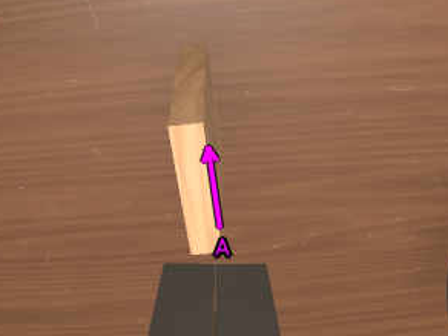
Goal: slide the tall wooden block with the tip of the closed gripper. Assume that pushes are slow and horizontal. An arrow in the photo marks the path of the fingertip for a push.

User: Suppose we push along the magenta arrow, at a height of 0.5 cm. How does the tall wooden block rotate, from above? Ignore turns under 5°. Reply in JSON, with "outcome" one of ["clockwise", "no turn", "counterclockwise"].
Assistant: {"outcome": "no turn"}
